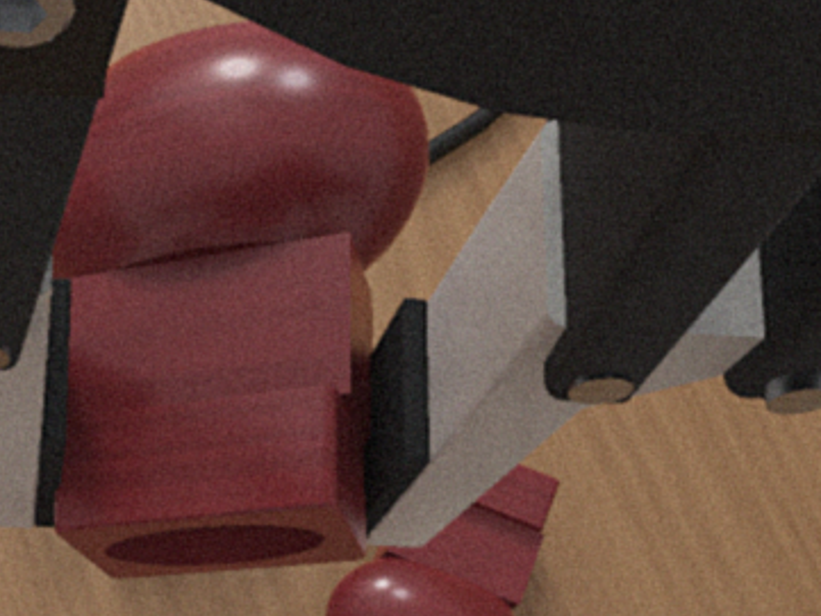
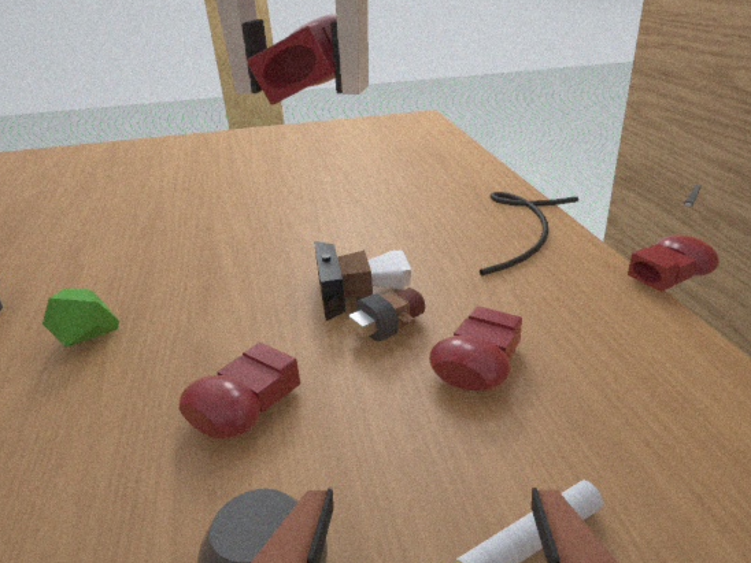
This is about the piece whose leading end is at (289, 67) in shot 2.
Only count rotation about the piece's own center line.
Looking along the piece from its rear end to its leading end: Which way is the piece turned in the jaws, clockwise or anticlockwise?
Clockwise

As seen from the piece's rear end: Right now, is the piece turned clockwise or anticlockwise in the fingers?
Clockwise

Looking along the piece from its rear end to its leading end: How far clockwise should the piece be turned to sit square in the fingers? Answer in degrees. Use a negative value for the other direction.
-24
